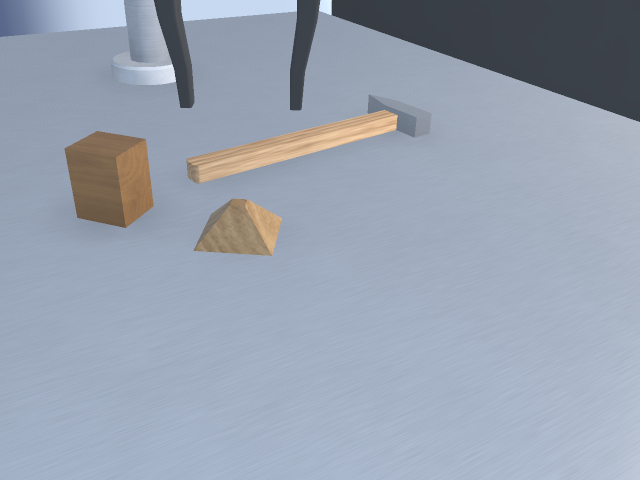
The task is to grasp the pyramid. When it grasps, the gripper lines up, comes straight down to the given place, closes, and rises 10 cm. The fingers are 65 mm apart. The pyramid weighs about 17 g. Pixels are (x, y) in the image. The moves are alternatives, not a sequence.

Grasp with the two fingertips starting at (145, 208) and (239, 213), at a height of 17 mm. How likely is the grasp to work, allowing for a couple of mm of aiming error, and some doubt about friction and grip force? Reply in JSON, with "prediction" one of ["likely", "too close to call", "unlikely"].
{"prediction": "unlikely"}

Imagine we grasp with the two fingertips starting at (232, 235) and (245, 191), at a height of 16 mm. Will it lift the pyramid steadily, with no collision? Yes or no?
No

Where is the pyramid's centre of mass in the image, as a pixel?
(239, 224)
